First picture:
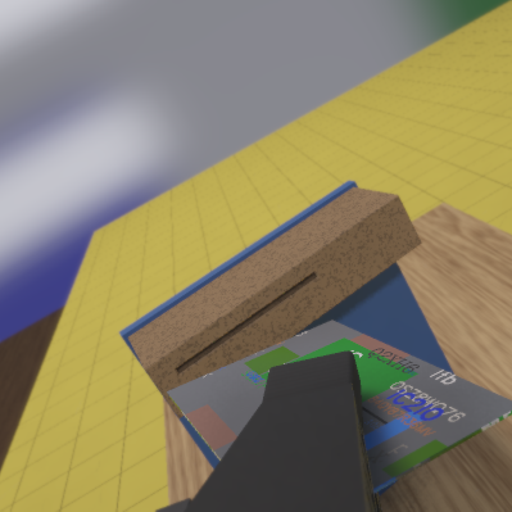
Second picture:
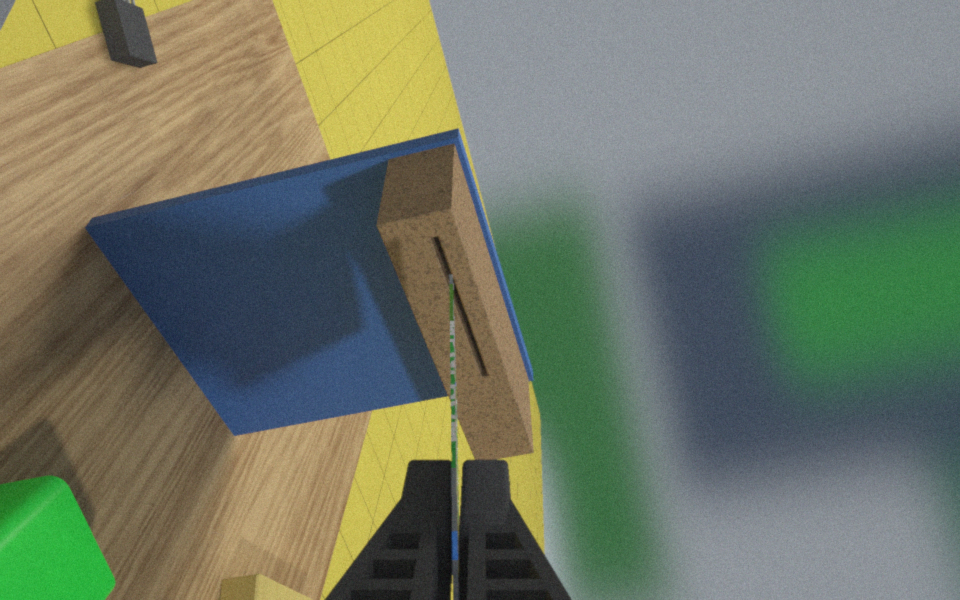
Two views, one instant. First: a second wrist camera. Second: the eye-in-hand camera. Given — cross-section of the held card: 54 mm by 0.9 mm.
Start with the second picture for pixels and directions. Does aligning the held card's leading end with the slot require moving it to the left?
No
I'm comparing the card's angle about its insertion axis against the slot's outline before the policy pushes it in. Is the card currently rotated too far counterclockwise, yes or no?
No.
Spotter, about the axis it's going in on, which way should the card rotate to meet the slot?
Counterclockwise
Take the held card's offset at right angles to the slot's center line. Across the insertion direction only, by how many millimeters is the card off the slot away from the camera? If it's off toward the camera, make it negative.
-6.7 mm
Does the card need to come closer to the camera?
No.
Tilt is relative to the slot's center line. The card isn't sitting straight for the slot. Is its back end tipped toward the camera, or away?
Away
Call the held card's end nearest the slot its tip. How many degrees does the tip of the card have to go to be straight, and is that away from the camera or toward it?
3°, away from the camera
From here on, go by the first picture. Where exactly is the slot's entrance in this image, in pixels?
(249, 321)
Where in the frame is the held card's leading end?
(254, 355)
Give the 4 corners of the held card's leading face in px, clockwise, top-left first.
(171, 389), (328, 321), (328, 324), (172, 392)
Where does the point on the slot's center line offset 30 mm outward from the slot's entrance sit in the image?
(280, 347)
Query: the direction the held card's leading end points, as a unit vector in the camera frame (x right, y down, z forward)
[-0.46, -0.06, 0.89]
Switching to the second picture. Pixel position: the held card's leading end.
(453, 351)
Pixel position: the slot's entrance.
(461, 313)
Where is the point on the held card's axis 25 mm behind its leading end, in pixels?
(454, 427)
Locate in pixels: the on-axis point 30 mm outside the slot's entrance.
(459, 386)
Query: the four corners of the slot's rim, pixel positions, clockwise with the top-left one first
(430, 239), (438, 238), (487, 375), (481, 377)
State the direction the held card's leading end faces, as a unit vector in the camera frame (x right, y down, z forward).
[-0.04, -0.67, 0.74]
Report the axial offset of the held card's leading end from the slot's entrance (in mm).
23.7 mm
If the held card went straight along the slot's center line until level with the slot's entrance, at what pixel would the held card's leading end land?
(455, 295)
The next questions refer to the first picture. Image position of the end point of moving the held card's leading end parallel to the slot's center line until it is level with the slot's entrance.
(231, 333)
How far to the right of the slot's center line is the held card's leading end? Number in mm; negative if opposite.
-6.1
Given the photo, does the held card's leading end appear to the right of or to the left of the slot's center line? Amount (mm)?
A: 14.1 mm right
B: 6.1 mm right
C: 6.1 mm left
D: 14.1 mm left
C
